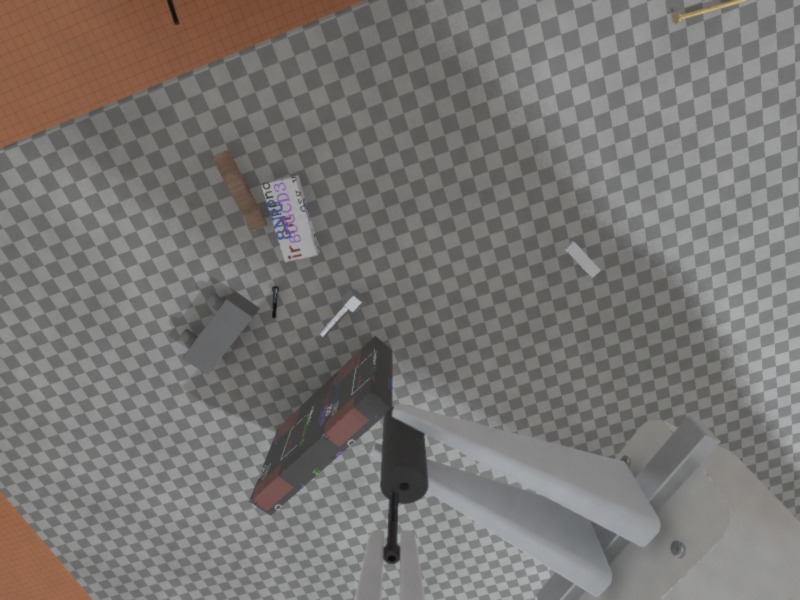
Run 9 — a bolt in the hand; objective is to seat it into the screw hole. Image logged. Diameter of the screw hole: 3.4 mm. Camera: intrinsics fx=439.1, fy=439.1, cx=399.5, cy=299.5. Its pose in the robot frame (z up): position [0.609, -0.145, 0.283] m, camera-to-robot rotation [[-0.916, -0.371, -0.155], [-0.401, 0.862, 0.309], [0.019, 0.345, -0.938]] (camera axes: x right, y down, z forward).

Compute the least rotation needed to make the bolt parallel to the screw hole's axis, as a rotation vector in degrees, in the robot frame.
[-2, -2, 0]
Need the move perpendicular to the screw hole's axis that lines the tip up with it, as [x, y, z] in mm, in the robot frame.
[-2.3, -3.0, 0.1]
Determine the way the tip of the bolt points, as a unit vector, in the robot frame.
[-0.03, 0.00, -1.00]
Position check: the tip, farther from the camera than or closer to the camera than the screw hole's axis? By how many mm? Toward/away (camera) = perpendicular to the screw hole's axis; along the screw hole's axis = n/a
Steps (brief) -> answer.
Tip at [393, 495], screw hole at [404, 486]
Gap along the axis ≈ 1.7 mm
Pushed straight in, it lands at [393, 490]
Its miss has a component of 4.4 px farther from the camera
Scale that way ≈ 2.42 px/mm
Offset = 4.4 / 2.42 = 1.8 mm
Answer: Farther, 1.8 mm
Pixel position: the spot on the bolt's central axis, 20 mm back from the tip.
[391, 550]
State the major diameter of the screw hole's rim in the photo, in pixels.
11 px
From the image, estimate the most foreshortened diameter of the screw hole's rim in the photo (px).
8 px
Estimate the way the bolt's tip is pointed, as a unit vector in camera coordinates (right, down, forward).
[0.01, -0.34, 0.94]
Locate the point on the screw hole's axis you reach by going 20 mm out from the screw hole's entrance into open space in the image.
[405, 542]
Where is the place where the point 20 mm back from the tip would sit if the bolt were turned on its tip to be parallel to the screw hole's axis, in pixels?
[393, 553]
